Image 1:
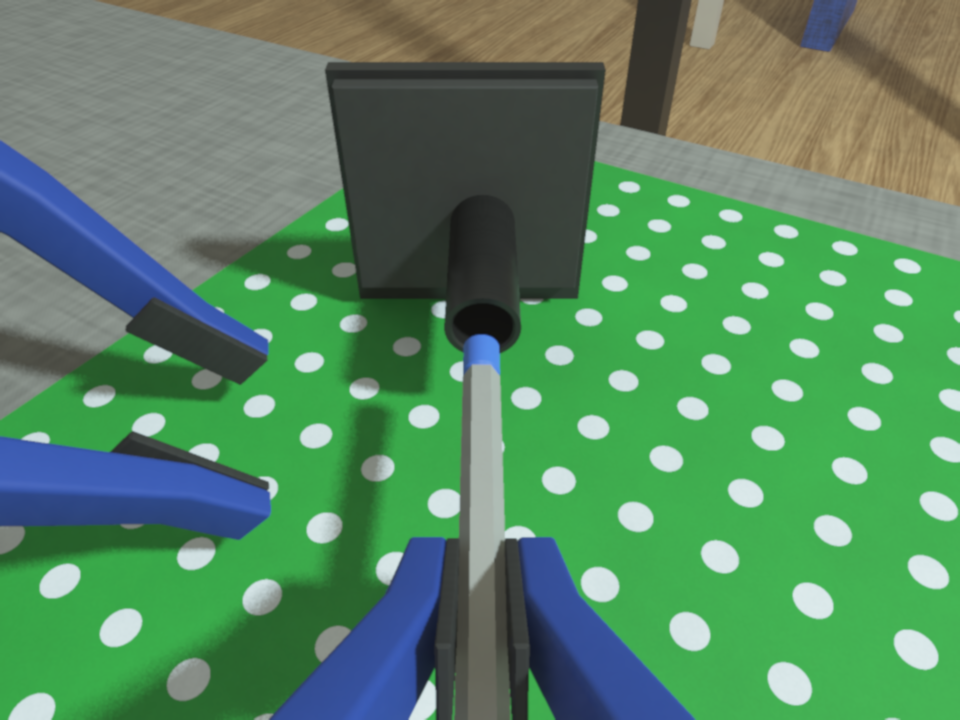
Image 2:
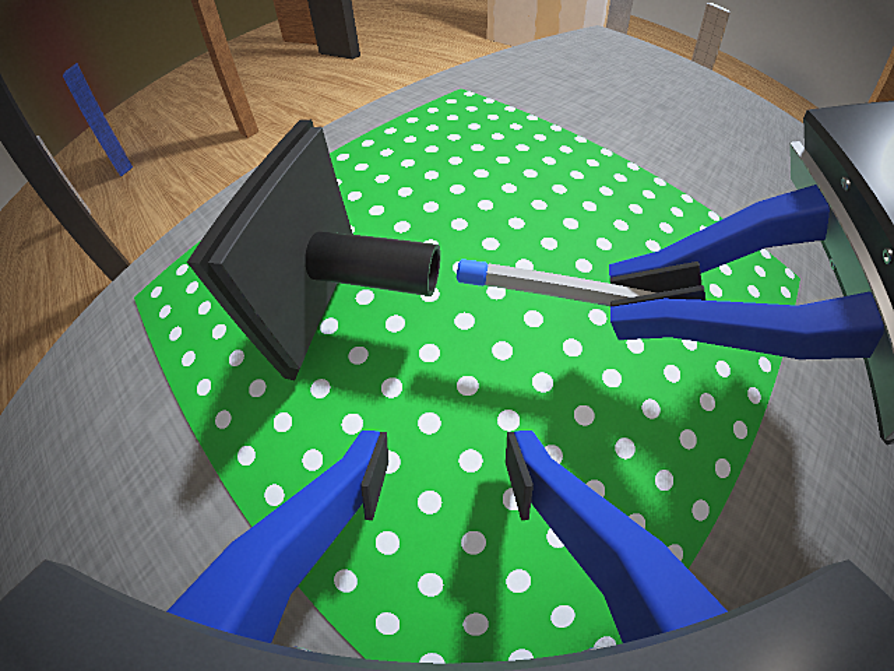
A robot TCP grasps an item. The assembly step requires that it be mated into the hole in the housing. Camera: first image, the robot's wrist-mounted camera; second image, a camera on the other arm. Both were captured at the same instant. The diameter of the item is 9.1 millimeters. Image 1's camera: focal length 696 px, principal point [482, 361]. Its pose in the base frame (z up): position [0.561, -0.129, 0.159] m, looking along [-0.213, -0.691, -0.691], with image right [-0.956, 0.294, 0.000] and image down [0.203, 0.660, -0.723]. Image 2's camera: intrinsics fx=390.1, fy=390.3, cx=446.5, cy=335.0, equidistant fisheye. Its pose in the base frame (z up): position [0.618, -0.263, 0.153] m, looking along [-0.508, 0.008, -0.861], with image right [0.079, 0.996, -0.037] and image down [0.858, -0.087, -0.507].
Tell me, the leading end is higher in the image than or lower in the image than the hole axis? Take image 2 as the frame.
Higher
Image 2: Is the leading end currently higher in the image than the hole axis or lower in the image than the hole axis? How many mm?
Higher, 1.3 mm
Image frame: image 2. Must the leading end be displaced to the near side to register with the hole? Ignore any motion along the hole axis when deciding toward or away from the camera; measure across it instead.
No
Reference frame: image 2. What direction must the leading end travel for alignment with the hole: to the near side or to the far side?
Far side
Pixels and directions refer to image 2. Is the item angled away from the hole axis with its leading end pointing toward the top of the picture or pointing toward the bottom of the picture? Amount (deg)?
Down, 1°
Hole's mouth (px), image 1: [482, 328]
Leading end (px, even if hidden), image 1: [481, 345]
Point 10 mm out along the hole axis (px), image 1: [482, 354]
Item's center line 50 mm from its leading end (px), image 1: [481, 509]
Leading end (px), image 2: [458, 270]
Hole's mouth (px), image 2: [434, 270]
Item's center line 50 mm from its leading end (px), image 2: [588, 291]
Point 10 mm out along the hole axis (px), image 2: [459, 274]
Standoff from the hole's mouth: 9.6 mm
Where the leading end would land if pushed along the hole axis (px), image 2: [433, 267]
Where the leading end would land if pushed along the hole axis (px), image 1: [481, 321]
